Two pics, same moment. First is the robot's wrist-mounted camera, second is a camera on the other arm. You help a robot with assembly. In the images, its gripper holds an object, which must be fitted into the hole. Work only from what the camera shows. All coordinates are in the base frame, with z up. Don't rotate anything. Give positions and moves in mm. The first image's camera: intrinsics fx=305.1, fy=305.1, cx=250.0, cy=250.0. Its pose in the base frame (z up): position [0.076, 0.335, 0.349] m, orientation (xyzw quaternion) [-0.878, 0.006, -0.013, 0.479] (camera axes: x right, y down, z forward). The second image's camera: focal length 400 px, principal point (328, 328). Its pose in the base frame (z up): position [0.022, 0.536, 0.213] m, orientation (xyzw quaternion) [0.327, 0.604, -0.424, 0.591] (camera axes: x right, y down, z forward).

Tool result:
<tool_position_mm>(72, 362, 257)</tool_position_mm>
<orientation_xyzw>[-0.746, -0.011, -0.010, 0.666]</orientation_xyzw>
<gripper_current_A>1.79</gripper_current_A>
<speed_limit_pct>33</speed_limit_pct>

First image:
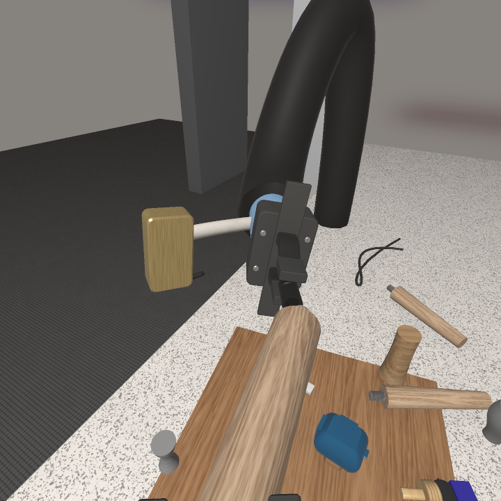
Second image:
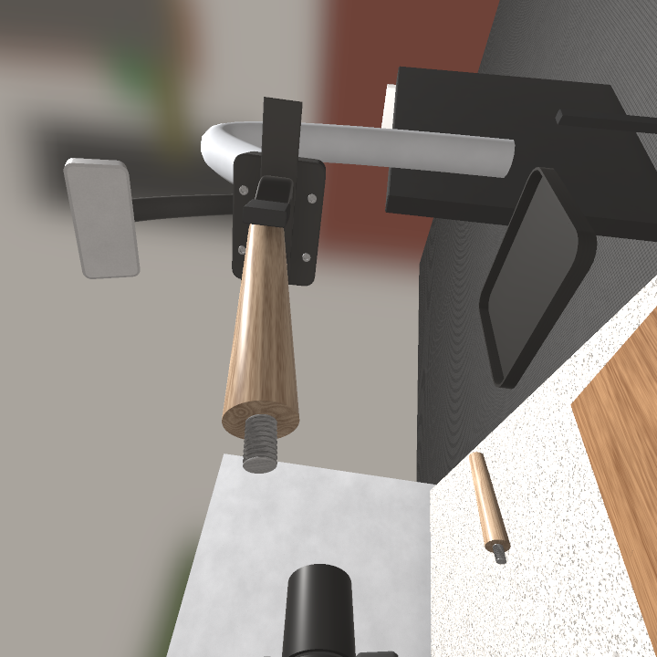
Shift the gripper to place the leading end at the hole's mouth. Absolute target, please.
(73, 391, 236)
